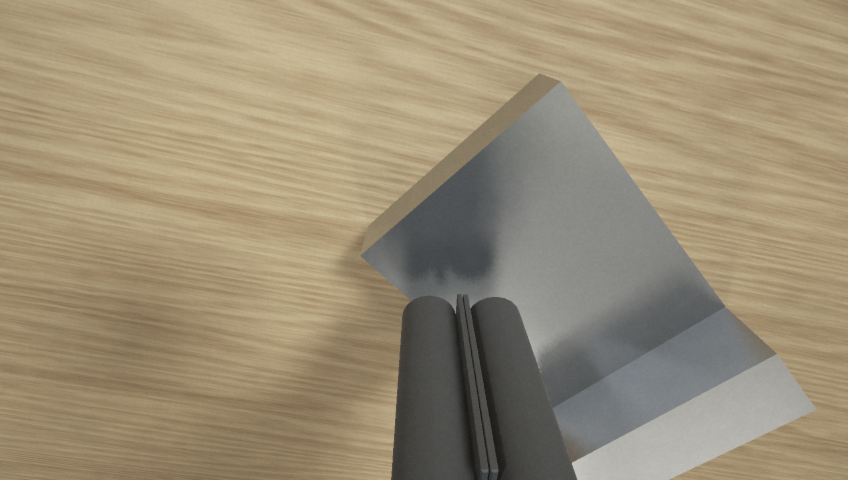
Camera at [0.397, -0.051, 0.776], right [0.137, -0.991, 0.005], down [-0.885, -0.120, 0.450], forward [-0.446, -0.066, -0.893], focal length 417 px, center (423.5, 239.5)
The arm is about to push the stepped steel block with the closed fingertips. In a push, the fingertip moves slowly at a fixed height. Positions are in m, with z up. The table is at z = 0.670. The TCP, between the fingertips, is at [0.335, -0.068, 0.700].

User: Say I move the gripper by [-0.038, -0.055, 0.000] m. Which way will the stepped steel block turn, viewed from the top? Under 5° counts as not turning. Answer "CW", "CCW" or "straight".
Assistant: CCW
